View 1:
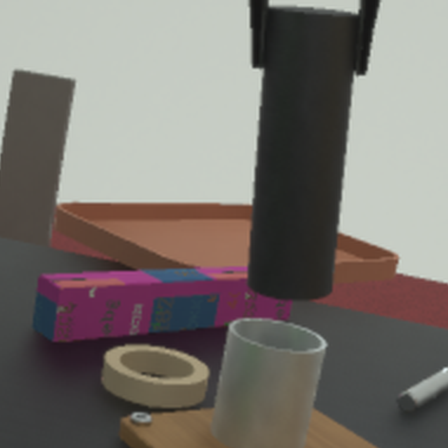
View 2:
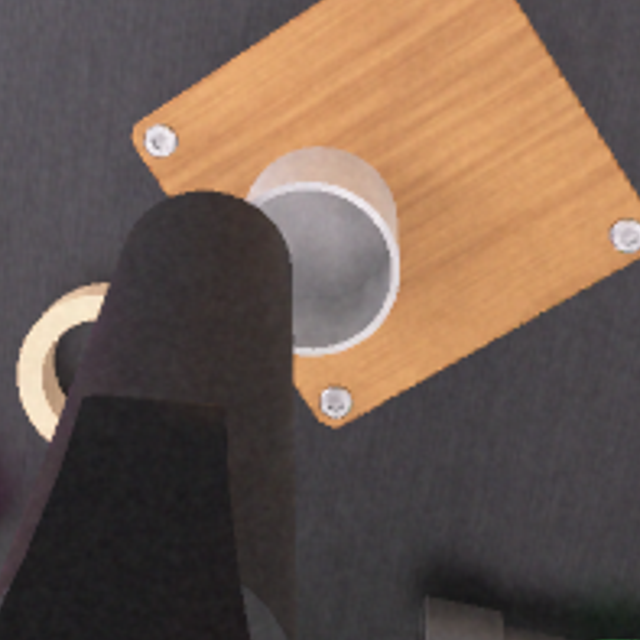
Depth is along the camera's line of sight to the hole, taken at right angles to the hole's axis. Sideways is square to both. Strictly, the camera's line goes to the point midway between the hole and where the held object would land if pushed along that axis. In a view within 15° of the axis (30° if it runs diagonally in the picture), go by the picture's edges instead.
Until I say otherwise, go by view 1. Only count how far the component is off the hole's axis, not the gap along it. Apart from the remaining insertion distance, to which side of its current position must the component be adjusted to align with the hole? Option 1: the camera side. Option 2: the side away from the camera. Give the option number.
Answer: 1

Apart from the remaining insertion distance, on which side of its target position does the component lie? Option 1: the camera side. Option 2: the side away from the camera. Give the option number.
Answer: 2

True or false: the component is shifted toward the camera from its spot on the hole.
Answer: False

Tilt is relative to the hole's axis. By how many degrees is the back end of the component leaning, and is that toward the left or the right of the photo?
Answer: 6°, toward the left.

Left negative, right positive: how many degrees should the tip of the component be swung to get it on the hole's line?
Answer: -6°

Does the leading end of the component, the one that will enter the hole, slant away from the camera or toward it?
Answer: away

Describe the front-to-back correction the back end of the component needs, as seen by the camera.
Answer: Leaning away from the camera

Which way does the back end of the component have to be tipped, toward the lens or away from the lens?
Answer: Away from the lens
